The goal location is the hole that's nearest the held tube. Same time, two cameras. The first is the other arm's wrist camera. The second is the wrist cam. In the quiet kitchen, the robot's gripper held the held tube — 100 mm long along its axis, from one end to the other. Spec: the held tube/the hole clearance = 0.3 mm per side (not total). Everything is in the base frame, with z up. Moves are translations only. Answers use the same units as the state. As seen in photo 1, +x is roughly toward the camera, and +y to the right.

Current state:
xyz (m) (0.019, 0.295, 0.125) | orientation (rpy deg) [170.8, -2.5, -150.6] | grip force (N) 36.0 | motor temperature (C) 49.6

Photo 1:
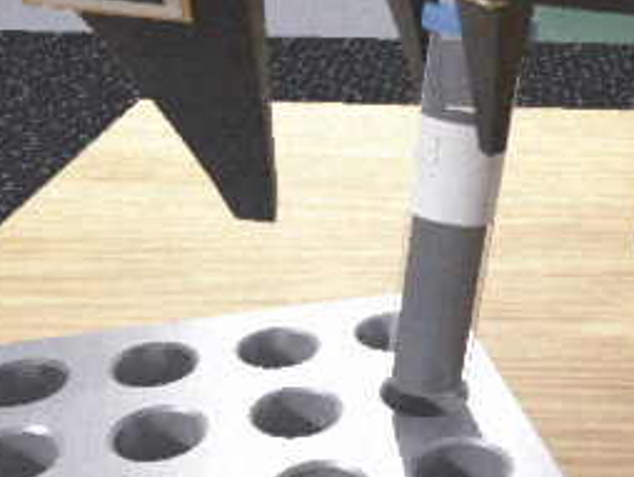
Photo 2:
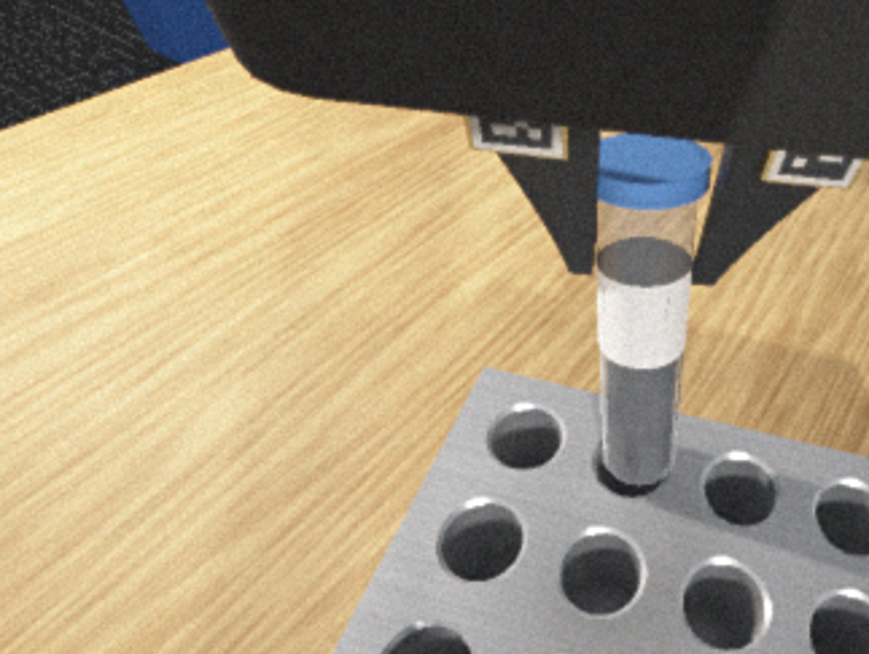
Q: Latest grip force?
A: 36.0 N
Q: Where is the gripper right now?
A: (0.019, 0.295, 0.125)
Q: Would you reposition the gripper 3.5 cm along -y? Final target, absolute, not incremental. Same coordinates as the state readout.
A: (0.019, 0.260, 0.125)
